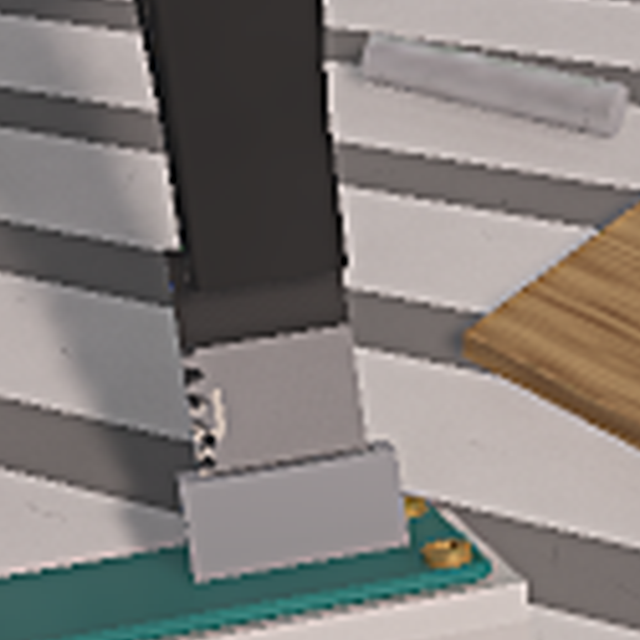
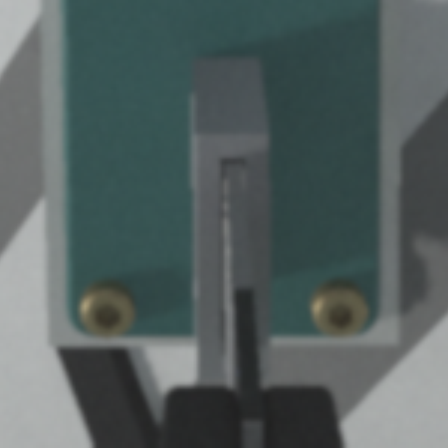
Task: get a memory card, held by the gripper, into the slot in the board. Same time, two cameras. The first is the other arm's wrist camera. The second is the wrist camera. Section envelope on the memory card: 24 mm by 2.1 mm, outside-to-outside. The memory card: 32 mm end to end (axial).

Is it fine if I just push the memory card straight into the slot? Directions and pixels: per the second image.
Yes. It's lined up and straight, so guide it straight in.
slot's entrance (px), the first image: (285, 461)
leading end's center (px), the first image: (283, 460)
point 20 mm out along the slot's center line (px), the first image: (264, 322)
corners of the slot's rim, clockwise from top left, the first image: (198, 474), (369, 445), (372, 449), (199, 478)
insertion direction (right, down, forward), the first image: [0.14, 0.98, 0.11]
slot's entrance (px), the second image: (233, 257)
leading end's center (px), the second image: (233, 257)
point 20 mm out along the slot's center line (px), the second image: (244, 418)
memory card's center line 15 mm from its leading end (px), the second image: (241, 373)
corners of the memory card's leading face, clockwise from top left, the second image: (223, 160), (241, 160), (242, 353), (225, 353)
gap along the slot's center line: 0 mm
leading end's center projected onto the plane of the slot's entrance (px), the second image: (233, 256)
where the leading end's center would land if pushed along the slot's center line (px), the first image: (284, 461)
